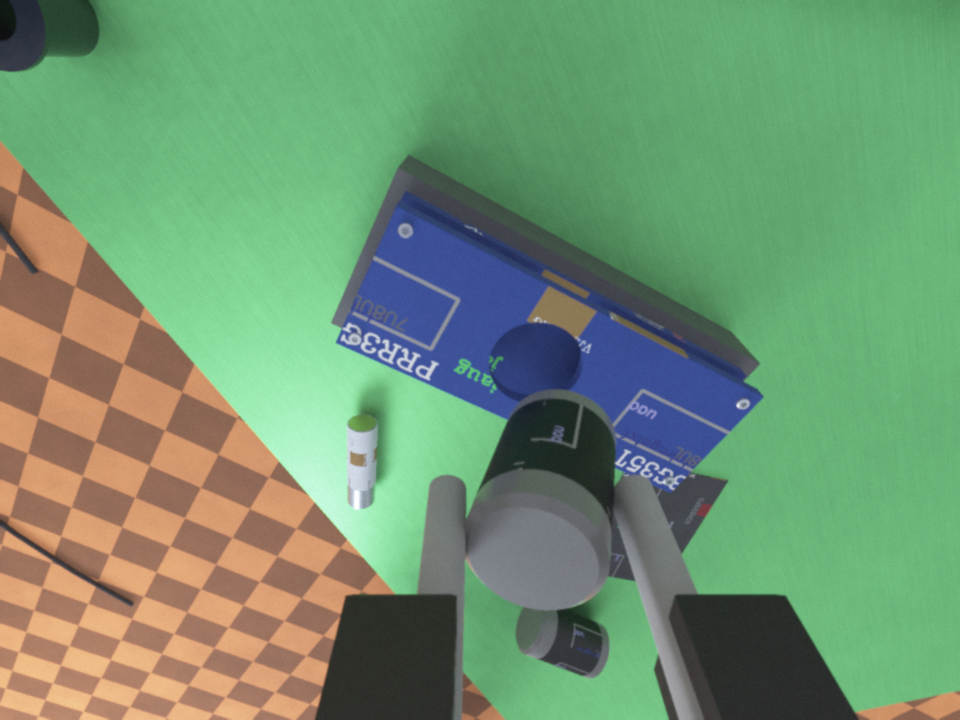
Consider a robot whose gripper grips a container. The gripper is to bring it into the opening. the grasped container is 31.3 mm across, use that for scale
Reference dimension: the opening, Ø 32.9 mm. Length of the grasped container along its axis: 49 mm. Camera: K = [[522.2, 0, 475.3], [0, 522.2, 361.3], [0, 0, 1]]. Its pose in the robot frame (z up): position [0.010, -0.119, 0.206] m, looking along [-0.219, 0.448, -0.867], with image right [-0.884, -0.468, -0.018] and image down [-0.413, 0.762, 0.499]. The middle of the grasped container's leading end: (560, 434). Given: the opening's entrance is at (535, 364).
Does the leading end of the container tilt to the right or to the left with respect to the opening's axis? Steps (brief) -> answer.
Leading end at (560, 434)
30 mm back along its center line: (545, 500)
If it were straight, that would be at (575, 512)
The difference has a component of 28.1 px to the left
At about 4.21 px/mm, that's 28.1 / 4.21 = 6.7 mm
Its back end leans asin(6.7 / 30) = 13° that way, so its leading end points to the right
So: Right

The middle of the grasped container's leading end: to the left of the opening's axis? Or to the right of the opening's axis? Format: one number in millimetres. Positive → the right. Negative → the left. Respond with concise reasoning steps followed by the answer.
Leading end at (560, 434), opening at (535, 364)
Gap along the axis ≈ 37.2 mm
Pushed straight in, it lands at (547, 368)
Its miss has a component of 10.8 px to the right
Scale that way ≈ 2.88 px/mm
Offset = 10.8 / 2.88 = 3.8 mm
So: 3.8

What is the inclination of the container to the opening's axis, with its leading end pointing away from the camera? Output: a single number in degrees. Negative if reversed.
8

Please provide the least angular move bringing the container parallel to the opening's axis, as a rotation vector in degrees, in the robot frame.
[2, -15, 0]

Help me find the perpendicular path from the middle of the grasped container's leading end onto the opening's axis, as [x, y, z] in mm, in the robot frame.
[4.5, 0.5, 0.0]

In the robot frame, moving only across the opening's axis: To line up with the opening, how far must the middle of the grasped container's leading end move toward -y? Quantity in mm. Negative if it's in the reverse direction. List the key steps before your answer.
Move to the right ≈ -3.7 mm, along [-0.76, -0.65, 0.00]
Move further from the camera ≈ -2.5 mm, along [-0.65, 0.76, 0.00]
y: -3.7 × -0.65 + -2.5 × 0.76 = 0.5 mm
So: -0.5

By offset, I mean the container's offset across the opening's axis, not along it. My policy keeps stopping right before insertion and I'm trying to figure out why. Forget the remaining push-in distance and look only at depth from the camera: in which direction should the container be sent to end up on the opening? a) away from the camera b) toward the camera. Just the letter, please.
b

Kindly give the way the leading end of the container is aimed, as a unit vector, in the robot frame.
[-0.26, -0.04, -0.97]

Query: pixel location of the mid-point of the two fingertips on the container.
(538, 489)

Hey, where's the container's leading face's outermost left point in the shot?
(514, 436)

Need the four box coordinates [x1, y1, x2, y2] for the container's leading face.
[514, 392, 608, 474]

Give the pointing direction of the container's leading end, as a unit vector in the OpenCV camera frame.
[0.26, -0.40, 0.88]

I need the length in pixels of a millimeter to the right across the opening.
2.9

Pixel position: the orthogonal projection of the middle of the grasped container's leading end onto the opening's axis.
(546, 429)

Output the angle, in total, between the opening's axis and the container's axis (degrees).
15
